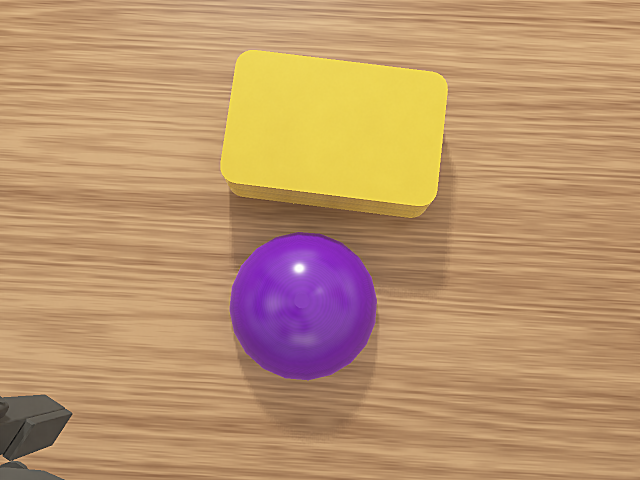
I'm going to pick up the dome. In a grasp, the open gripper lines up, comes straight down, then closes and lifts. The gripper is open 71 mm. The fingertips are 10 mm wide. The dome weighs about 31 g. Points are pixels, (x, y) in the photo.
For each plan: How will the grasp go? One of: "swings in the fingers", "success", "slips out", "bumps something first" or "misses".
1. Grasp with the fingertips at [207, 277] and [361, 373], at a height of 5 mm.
success
